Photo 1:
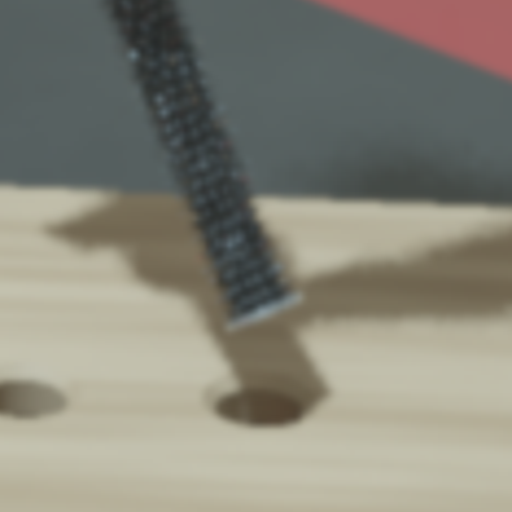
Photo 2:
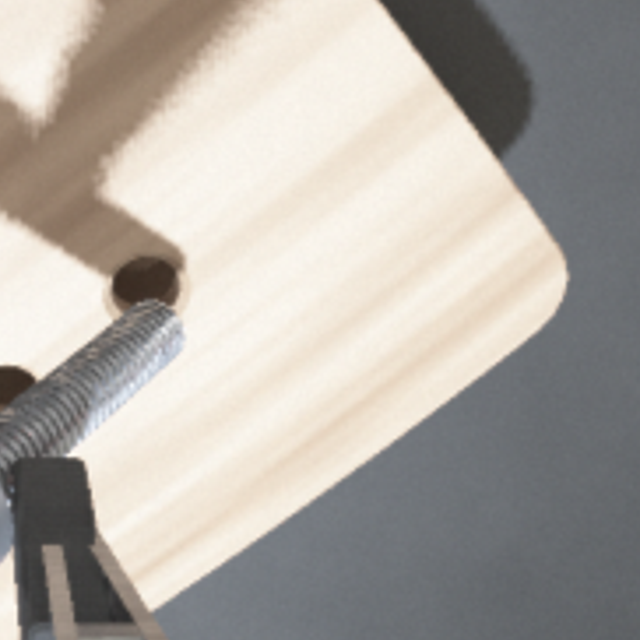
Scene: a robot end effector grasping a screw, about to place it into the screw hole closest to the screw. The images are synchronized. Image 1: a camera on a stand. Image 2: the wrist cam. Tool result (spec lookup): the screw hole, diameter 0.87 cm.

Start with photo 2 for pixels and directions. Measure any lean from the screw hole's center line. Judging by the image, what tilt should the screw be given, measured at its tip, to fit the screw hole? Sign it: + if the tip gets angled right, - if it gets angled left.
-33°

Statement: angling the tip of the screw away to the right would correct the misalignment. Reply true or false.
false

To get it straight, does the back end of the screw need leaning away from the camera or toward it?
Away from the camera

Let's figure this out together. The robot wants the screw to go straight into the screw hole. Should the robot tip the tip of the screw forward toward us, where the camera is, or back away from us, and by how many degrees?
Forward toward us, 13 degrees.

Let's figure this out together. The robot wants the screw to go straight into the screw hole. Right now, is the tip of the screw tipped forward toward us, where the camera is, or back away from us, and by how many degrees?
Back away from us, 13 degrees.
